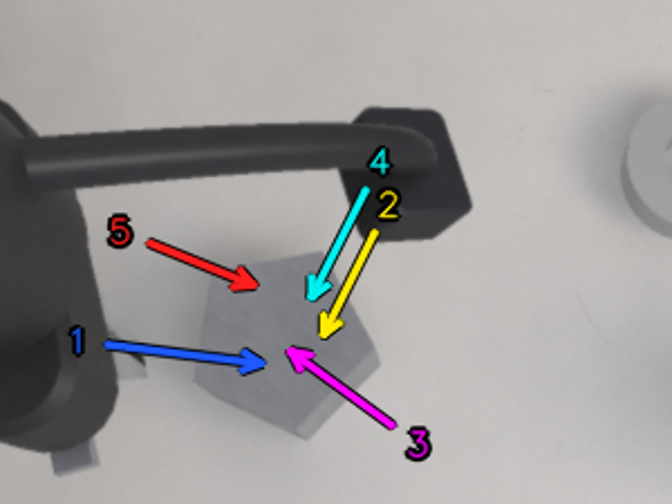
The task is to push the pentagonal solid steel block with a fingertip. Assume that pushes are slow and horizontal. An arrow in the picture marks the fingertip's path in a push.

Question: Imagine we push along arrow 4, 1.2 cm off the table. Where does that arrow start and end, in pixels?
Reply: From (365, 189) to (311, 297)

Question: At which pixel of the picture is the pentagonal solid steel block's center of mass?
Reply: (286, 345)

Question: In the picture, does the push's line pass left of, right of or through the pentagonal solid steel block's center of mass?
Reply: Through it

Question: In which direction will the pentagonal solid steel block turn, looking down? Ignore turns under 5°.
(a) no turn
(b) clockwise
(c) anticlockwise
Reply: a
